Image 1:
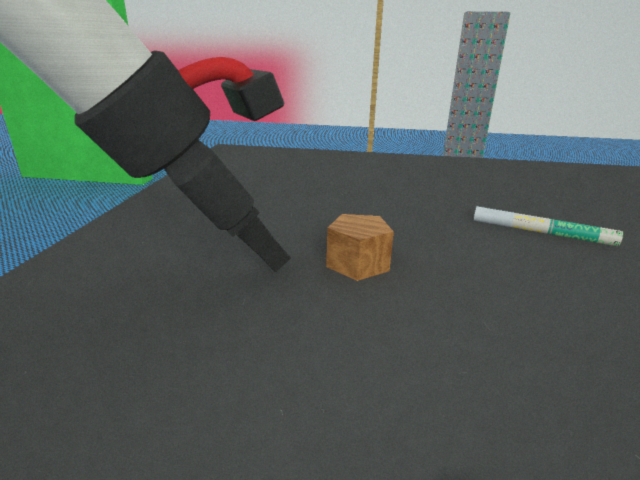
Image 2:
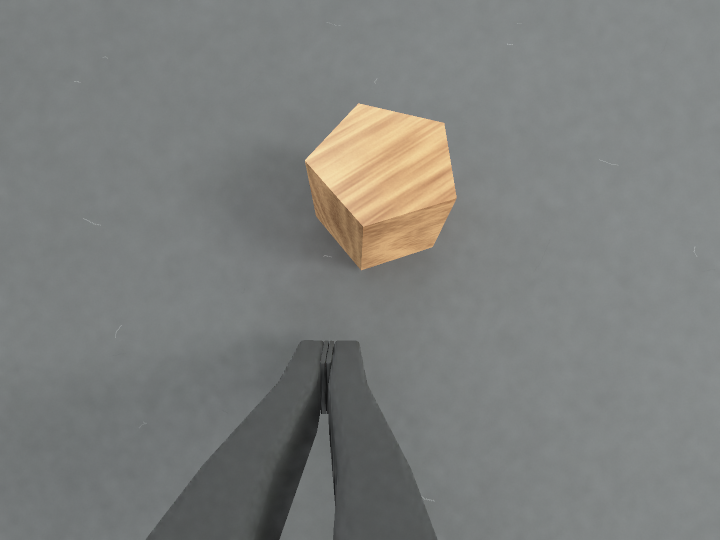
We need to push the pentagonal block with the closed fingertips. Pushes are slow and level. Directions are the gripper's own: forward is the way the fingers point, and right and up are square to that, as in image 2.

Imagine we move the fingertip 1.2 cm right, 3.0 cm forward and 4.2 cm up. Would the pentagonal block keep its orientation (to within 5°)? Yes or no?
Yes
